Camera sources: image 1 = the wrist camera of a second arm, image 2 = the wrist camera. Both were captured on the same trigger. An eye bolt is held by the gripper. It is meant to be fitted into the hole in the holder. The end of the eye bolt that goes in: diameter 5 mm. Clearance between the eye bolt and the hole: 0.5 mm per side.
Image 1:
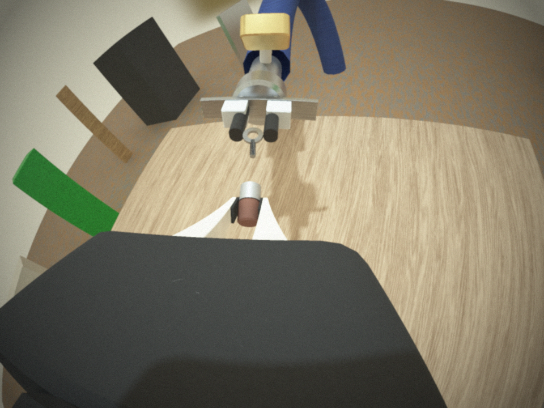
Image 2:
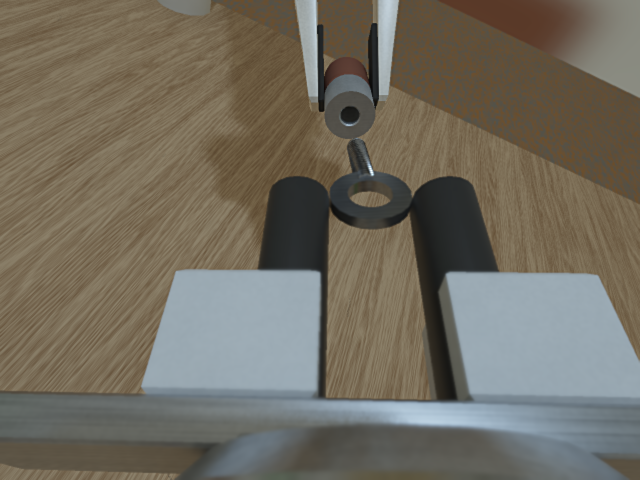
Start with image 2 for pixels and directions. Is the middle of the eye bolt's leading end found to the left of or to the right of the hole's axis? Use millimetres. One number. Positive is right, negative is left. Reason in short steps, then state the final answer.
Tip at [356, 146], hole at [349, 116]
Gap along the axis ≈ 26.0 mm
Pushed straight in, it lands at [350, 102]
Its miss has a component of 2.3 px right
Scale that way ≈ 3.24 px/mm
Offset = 2.3 / 3.24 = 0.7 mm
=> 0.7
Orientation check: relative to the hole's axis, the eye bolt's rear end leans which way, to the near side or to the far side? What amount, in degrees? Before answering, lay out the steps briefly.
Tip at [356, 146]
30 mm back along its center line: [375, 219]
If it were straight, that would be at [365, 222]
The difference has a component of 1.7 px to the near side
At about 3.69 px/mm, that's 1.7 / 3.69 = 0.5 mm
Its rear end leans asin(0.5 / 30) = 1° that way, so its tip points to the far side
=> 1° to the near side
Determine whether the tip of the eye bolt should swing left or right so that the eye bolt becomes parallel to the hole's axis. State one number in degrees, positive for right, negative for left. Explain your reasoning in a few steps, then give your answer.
Tip at [356, 146]
30 mm back along its center line: [375, 219]
If it were straight, that would be at [365, 222]
The difference has a component of 9.8 px right
At about 4.95 px/mm, that's 9.8 / 4.95 = 2.0 mm
Its rear end leans asin(2.0 / 30) = 4° that way, so its tip points left
=> 4
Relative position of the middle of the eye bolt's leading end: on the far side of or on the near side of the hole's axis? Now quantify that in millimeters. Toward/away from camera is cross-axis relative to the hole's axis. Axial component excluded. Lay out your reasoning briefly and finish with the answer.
Image 2: tip at [356, 146], hole at [349, 116]
Image 1: tip at [252, 156], hole at [250, 187]
Let g be the gap along the axis, d the offset away from image 2's camera, and s the offset to the right in image 2
s ≈ 0.7 mm
In image 2 it looks 7.6 mm out along the axis: 0.45 g + 0.89 d - 0.01 s = 7.6
In image 1 it looks 24.7 mm out along the axis: 0.86 g - 0.51 d + 0.01 s = 24.7
Solving: g = 26.0 mm, d = -4.6 mm
=> 4.6 mm to the near side
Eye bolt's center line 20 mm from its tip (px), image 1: [252, 138]
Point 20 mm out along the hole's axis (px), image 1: [252, 166]
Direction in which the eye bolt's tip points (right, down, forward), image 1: [0.04, 0.90, -0.43]
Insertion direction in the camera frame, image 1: [-0.03, 0.89, -0.45]
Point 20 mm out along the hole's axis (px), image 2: [353, 149]
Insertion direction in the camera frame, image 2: [0.00, -0.69, 0.72]
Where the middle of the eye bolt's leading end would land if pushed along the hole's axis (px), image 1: [250, 183]
